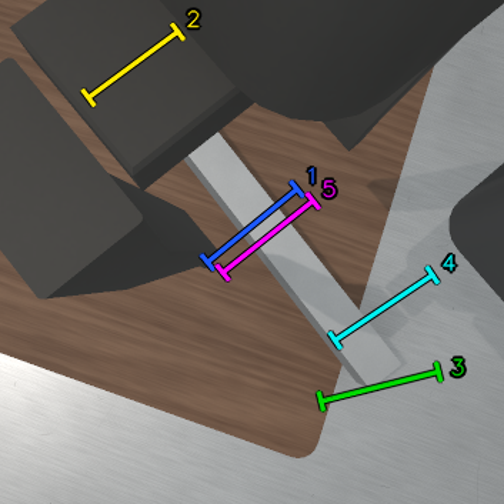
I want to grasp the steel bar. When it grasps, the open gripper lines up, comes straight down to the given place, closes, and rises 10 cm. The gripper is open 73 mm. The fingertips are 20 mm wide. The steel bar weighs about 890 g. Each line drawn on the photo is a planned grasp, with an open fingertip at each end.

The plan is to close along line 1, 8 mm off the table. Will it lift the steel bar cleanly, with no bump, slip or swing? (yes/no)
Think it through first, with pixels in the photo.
Open fingertips: [207, 262] and [297, 189]
Way in: clear.
The fingers overlap it by 14 mm from their tips.
Width at the pads: 23 mm
Once gripped, the pads press on it head-on.
Weight: about 890 g
Center of mass: [258, 220], 1 mm horizontally from the middle of where it's gripped
The pads can hold that.
Answer: yes
